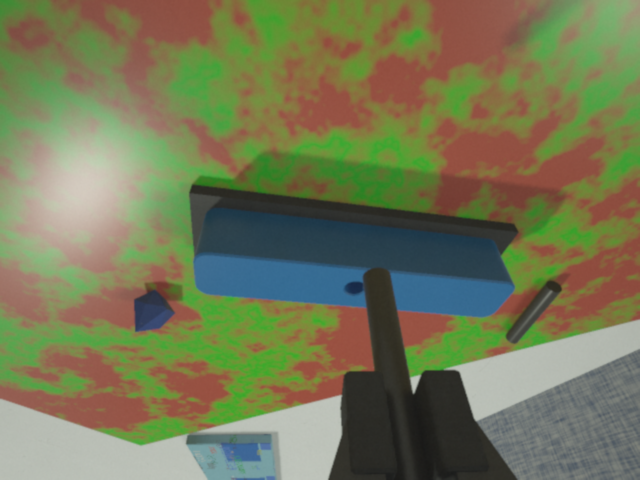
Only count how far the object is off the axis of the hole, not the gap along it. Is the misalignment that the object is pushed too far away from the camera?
No
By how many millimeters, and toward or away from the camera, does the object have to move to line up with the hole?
33.4 mm away from the camera.
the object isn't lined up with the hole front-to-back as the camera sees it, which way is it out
forward, toward the camera
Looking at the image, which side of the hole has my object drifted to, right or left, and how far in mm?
Right, 6.5 mm
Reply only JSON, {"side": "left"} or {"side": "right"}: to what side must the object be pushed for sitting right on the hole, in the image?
{"side": "left"}
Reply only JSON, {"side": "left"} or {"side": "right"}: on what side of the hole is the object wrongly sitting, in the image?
{"side": "right"}
